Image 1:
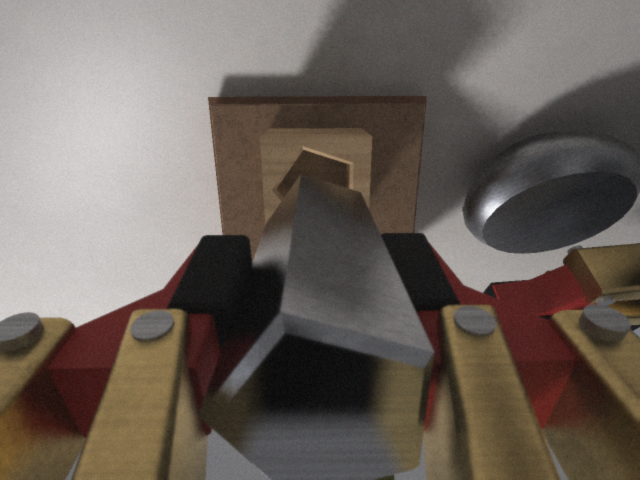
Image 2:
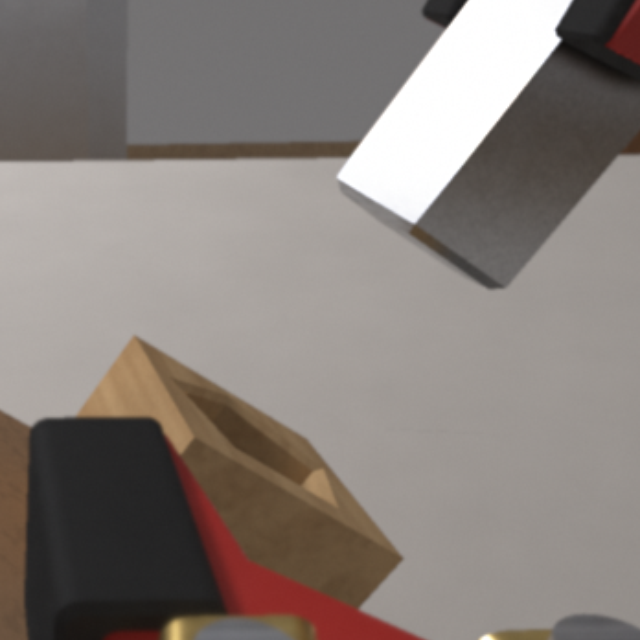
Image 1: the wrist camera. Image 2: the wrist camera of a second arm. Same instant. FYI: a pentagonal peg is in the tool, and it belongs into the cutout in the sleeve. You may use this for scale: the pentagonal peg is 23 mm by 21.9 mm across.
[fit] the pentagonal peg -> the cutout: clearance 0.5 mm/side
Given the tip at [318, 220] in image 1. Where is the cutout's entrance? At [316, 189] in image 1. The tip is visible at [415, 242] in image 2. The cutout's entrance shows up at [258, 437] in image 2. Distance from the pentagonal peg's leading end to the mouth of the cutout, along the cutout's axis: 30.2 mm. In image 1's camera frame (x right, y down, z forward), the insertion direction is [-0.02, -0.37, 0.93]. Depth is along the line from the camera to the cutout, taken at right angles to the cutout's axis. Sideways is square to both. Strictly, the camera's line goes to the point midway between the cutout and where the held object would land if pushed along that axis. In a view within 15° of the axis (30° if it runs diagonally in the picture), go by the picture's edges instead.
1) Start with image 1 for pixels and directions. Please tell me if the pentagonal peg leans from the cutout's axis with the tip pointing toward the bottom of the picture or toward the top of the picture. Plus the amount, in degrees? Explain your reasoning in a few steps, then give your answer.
Tip at [318, 220]
50 mm back along its center line: [322, 360]
If it were straight, that would be at [324, 360]
The difference has a component of 0.1 px toward the top of the picture
At about 7.08 px/mm, that's 0.1 / 7.08 = 0.0 mm
Its tail end leans asin(0.0 / 50) = 0° that way
Answer: 0°
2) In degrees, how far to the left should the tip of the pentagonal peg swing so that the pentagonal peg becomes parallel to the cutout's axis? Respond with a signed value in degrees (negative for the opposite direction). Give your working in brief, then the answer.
Tip at [318, 220]
50 mm back along its center line: [322, 360]
If it were straight, that would be at [324, 360]
The difference has a component of 1.8 px to the left
At about 8.72 px/mm, that's 1.8 / 8.72 = 0.2 mm
Its tail end leans asin(0.2 / 50) = 0° that way
Answer: 0
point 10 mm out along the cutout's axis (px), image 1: [317, 197]
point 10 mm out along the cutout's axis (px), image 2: [307, 376]
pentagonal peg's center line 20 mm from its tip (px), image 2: [533, 93]
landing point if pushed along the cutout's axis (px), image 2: [258, 437]
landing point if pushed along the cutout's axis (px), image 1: [316, 189]
